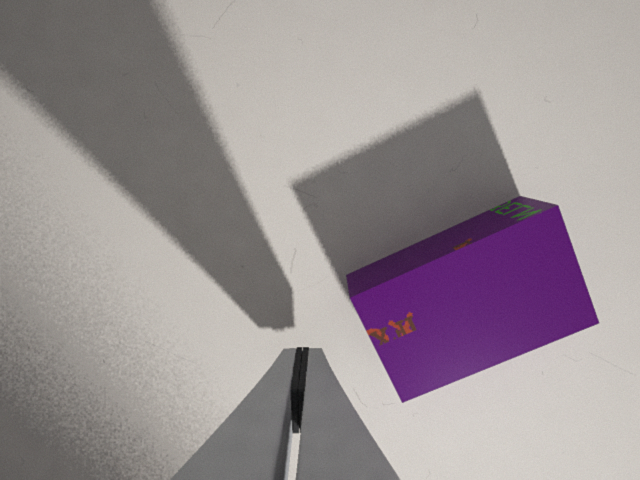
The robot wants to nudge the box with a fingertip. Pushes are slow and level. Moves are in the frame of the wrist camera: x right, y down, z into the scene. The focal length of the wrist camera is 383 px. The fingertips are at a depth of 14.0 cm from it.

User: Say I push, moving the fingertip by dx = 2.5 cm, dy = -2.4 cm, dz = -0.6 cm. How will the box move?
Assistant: It slides, and turns clockwise by about 15° (seen from above).

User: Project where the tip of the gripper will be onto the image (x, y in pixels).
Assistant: [375, 303]
